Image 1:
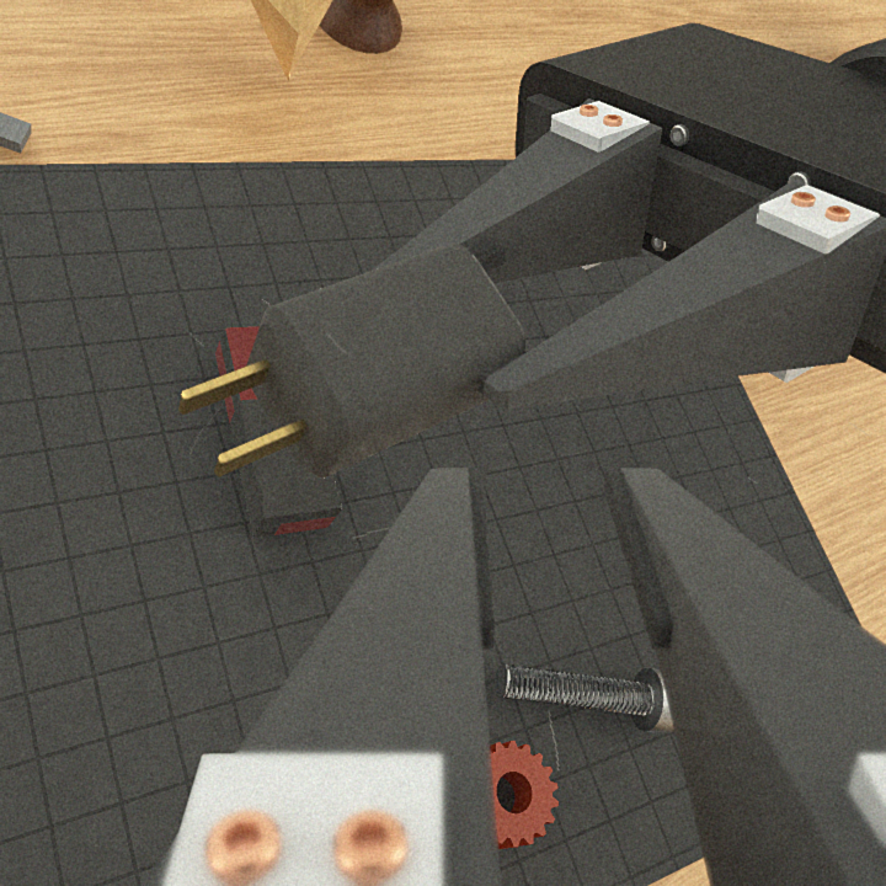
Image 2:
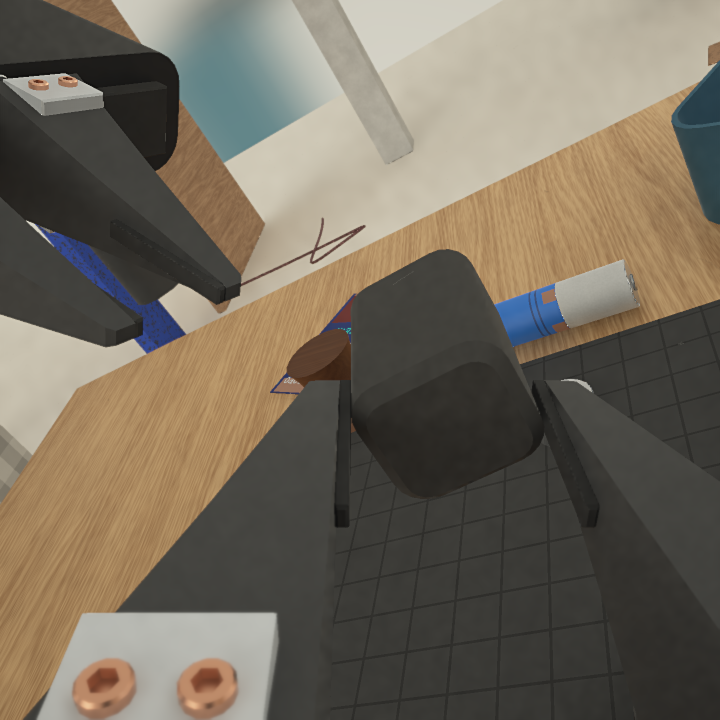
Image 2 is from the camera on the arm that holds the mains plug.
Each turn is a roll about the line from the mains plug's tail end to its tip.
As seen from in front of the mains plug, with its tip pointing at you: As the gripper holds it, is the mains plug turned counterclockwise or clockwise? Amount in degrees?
30° clockwise
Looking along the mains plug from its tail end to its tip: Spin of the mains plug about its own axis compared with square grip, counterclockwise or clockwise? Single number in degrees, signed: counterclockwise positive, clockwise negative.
30
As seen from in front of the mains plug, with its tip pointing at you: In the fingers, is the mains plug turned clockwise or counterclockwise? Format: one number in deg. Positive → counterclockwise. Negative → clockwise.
-30
